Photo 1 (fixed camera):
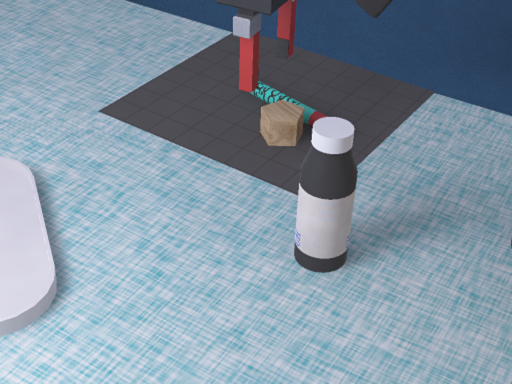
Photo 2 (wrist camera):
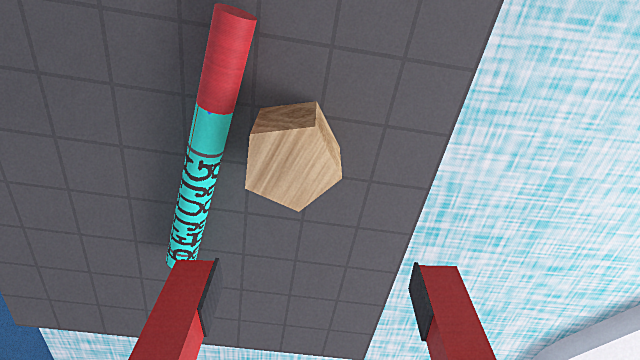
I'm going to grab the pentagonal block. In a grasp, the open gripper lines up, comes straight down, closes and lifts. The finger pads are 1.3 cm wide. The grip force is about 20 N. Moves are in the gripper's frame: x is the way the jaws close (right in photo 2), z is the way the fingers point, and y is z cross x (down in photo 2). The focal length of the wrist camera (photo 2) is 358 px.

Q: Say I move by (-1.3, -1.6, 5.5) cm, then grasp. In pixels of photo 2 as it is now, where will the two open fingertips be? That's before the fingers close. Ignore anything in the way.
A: (218, 150) and (361, 154)

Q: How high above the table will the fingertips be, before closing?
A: 1.8 cm

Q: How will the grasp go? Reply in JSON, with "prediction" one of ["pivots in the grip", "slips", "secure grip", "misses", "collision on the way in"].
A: {"prediction": "secure grip"}

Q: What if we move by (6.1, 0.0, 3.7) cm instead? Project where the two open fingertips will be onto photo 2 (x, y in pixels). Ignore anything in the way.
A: (387, 209) and (536, 212)

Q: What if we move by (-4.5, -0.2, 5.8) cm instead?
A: (154, 172) and (289, 176)
